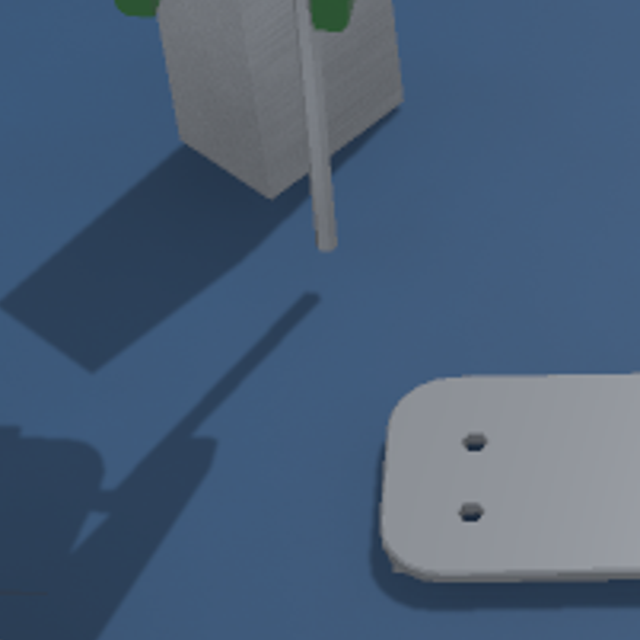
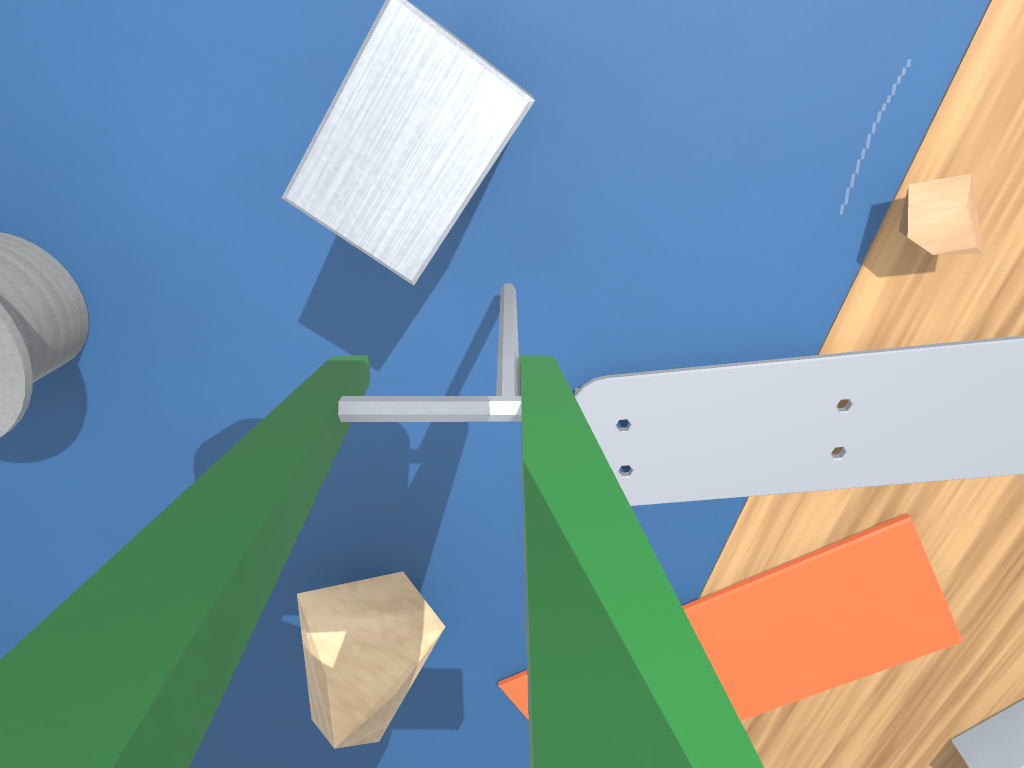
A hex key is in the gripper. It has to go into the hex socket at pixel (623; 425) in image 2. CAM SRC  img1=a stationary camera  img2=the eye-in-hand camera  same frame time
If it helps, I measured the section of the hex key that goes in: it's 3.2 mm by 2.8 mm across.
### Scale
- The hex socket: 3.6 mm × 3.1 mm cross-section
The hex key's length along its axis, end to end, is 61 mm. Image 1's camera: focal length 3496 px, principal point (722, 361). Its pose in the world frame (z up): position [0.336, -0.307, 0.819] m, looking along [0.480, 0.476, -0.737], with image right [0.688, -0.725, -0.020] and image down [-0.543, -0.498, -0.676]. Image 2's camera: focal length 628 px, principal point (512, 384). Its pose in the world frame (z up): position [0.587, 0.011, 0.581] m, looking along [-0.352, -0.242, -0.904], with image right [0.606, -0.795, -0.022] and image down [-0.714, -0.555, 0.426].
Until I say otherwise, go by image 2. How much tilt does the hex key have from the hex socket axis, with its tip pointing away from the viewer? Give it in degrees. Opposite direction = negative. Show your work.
Tip at (508, 289)
50 mm back along its center line: (508, 379)
If it were straight, that would be at (498, 392)
The difference has a component of 11.9 px toward the viewer
At about 6.48 px/mm, that's 11.9 / 6.48 = 1.8 mm
Its rear end leans asin(1.8 / 50) = 2° that way, so its tip points away from the viewer
Answer: +2
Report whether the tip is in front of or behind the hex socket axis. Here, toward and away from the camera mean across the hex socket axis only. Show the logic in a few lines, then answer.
Image 2: tip at (508, 289), hex socket at (623, 425)
Image 1: tip at (326, 245), hex socket at (474, 441)
Let g be the gap along the axis, d the offset away from image 2's camera, and s the offset to the right in image 2
s ≈ -20.9 mm
In image 2 it looks -34.1 mm out along the axis: 0.5 g + 0.86 d + 0.12 s = -34.1
In image 1 it looks 31.0 mm out along the axis: 0.66 g - 0.75 d - 0.05 s = 31.0
Solving: g = 2.2 mm, d = -38.0 mm
Answer: in front
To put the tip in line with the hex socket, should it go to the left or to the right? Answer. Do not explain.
right
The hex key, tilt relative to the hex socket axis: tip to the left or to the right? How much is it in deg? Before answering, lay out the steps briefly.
Tip at (508, 289)
50 mm back along its center line: (508, 379)
If it were straight, that would be at (498, 392)
The difference has a component of 12.4 px to the right
At about 7.09 px/mm, that's 12.4 / 7.09 = 1.7 mm
Its rear end leans asin(1.7 / 50) = 2° that way, so its tip points to the left
Answer: left, 2°
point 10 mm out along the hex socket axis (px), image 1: (469, 394)
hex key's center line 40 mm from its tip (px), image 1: (307, 36)
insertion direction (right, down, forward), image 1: [0.02, 0.68, 0.74]
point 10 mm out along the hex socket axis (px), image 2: (629, 447)
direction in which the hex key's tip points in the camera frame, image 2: [-0.01, -0.39, 0.92]
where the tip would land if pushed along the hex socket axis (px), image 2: (508, 286)
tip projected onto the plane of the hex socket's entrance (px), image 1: (328, 256)
